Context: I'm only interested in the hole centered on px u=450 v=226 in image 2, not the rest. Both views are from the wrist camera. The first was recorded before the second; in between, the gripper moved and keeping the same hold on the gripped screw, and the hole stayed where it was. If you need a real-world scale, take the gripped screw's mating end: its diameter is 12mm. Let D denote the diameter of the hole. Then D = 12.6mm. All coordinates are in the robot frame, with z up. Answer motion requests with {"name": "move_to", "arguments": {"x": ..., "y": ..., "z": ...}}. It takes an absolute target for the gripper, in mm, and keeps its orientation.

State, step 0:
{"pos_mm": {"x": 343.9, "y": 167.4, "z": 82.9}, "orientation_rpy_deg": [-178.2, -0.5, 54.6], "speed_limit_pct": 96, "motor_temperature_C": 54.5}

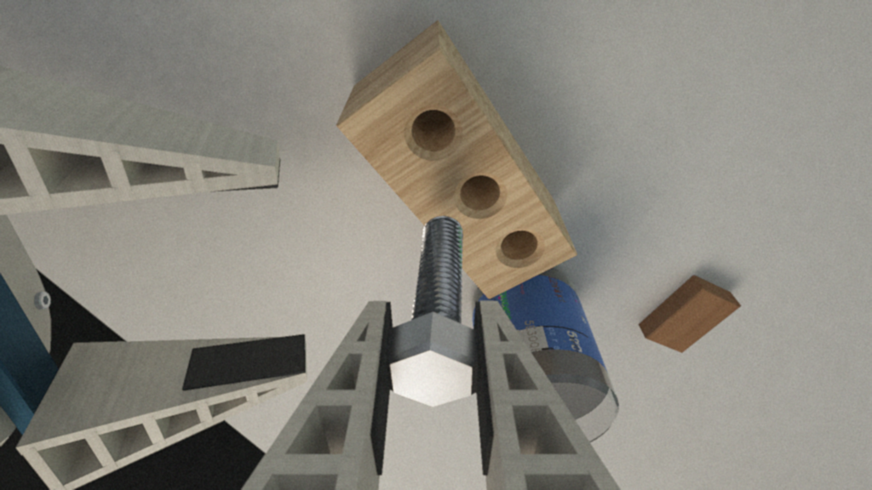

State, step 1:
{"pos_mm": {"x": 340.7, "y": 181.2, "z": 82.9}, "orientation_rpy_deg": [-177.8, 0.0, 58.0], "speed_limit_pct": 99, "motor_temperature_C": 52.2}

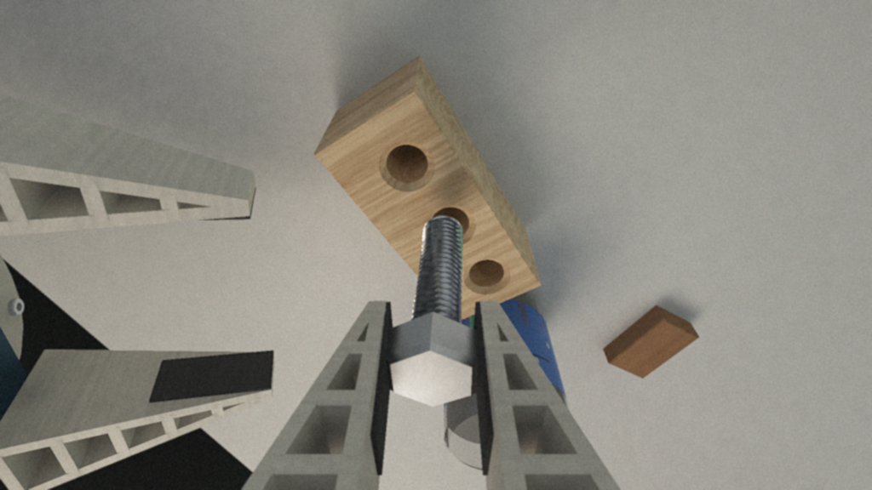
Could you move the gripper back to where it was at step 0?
{"name": "move_to", "arguments": {"x": 343.9, "y": 167.4, "z": 82.9}}
